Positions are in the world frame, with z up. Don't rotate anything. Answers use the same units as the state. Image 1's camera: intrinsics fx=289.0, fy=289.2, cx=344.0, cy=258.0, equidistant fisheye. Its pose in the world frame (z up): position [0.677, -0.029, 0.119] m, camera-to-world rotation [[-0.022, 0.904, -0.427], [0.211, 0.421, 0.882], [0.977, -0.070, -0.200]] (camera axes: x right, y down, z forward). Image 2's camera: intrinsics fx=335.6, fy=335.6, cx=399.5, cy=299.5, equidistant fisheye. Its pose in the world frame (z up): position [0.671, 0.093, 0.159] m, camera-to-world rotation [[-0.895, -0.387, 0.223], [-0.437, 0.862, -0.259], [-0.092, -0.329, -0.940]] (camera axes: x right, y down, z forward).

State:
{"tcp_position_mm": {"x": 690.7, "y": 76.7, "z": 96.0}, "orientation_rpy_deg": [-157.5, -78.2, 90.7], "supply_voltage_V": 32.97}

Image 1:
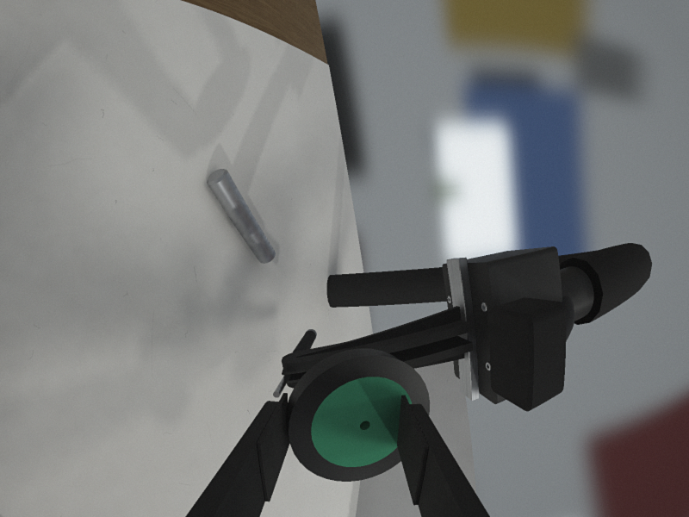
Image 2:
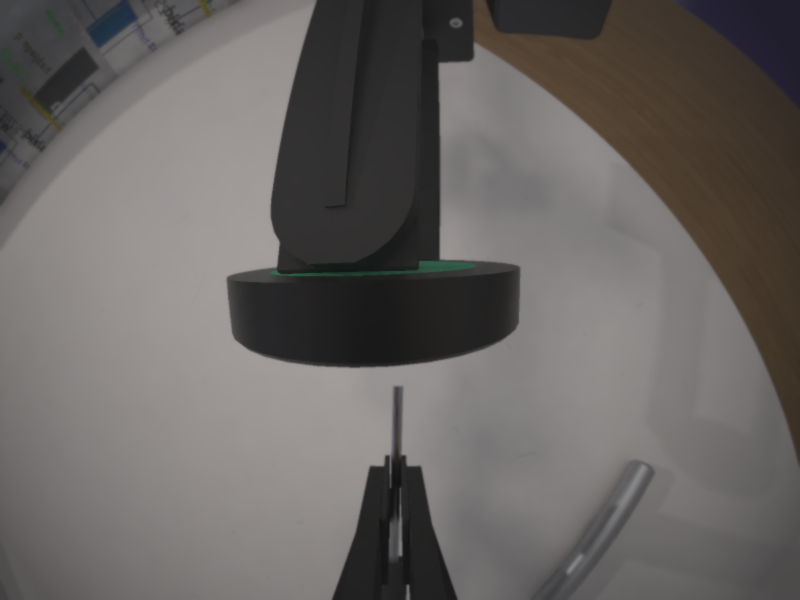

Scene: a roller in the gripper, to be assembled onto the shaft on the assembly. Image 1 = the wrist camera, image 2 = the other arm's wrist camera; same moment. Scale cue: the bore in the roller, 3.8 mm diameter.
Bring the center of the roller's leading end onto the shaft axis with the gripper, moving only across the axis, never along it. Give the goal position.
{"x": 692.2, "y": 70.3, "z": 62.7}

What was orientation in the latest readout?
[-157.5, -78.2, 90.7]
